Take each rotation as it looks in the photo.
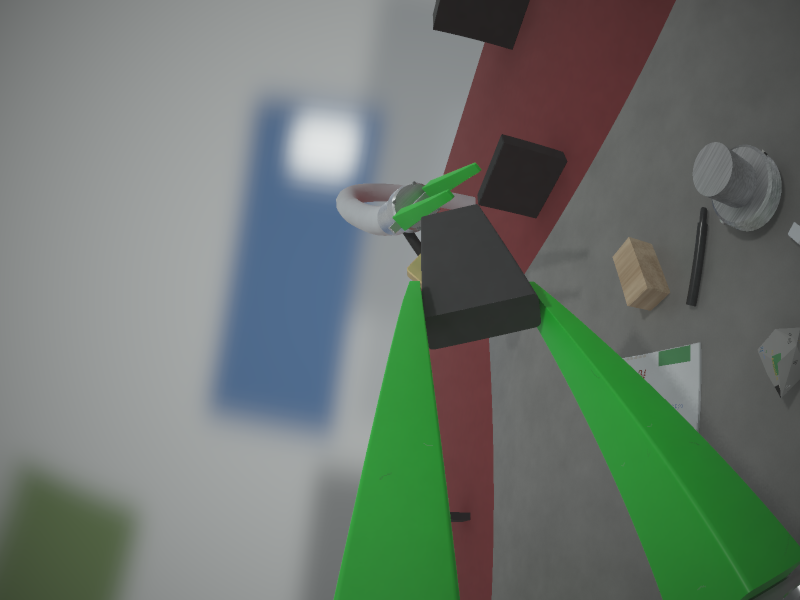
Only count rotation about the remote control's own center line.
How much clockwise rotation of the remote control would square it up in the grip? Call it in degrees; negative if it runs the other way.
15.1

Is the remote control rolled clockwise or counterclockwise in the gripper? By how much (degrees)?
counterclockwise, 15.1 degrees
